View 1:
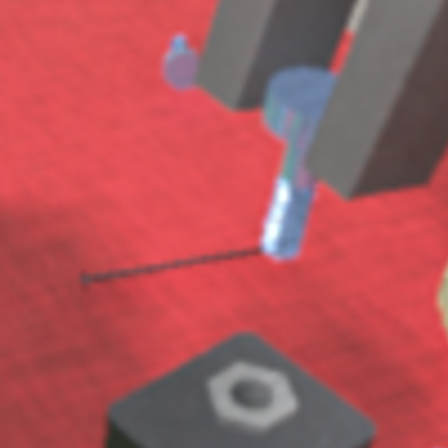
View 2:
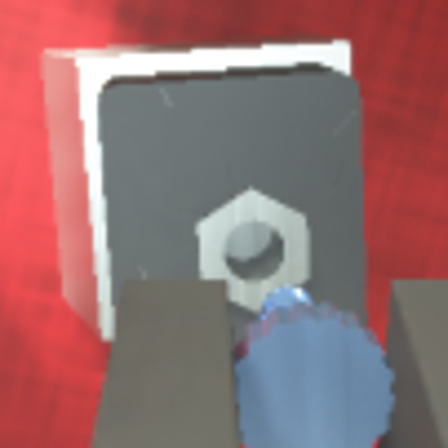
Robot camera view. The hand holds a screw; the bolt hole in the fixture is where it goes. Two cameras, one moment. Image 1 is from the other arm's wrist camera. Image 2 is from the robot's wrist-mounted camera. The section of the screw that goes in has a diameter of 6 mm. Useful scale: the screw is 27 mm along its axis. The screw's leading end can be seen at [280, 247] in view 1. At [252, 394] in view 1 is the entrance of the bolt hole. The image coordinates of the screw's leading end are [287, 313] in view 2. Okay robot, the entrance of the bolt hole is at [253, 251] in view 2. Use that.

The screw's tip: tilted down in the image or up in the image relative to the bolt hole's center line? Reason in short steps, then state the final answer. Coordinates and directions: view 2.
Tip at [287, 313]
20 mm back along its center line: [304, 371]
If it were straight, that would be at [312, 361]
The difference has a component of 10.1 px down in the image
At about 10.76 px/mm, that's 10.1 / 10.76 = 0.9 mm
Its rear end leans asin(0.9 / 20) = 3° that way, so its tip points up in the image
=> Up
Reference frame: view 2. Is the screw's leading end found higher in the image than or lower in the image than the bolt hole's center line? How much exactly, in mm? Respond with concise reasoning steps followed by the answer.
Tip at [287, 313], bolt hole at [253, 251]
Gap along the axis ≈ 29.3 mm
Pushed straight in, it lands at [260, 261]
Its miss has a component of 10.5 px down in the image
Scale that way ≈ 8.09 px/mm
Offset = 10.5 / 8.09 = 1.3 mm
=> Lower, 1.3 mm
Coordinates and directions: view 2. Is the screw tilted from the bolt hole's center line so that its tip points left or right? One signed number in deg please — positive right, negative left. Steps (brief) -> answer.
Tip at [287, 313]
20 mm back along its center line: [304, 371]
If it were straight, that would be at [312, 361]
The difference has a component of 7.7 px left
At about 11.03 px/mm, that's 7.7 / 11.03 = 0.7 mm
Its rear end leans asin(0.7 / 20) = 2° that way, so its tip points right
=> 2
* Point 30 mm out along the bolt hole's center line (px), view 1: [278, 250]
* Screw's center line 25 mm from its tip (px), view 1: [315, 109]
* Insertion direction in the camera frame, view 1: [-0.11, 0.76, 0.64]
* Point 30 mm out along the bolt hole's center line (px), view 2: [280, 302]
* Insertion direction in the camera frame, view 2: [-0.07, -0.28, 0.96]
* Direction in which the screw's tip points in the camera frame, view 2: [-0.04, -0.33, 0.94]
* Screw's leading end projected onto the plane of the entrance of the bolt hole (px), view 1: [254, 388]
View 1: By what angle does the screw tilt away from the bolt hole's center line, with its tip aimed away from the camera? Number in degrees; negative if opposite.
-1
